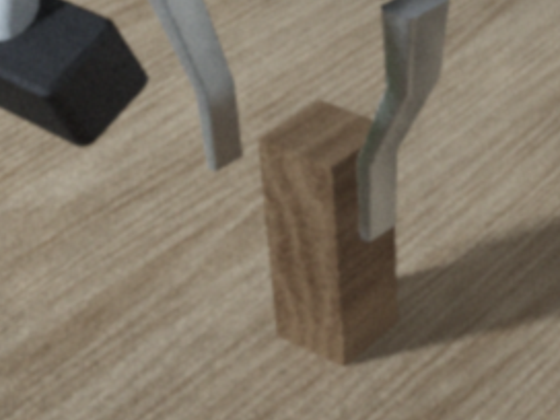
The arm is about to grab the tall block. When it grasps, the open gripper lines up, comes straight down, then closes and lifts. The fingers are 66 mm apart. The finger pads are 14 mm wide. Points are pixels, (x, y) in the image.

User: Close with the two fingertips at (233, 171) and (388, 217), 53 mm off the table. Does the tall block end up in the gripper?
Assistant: Yes.
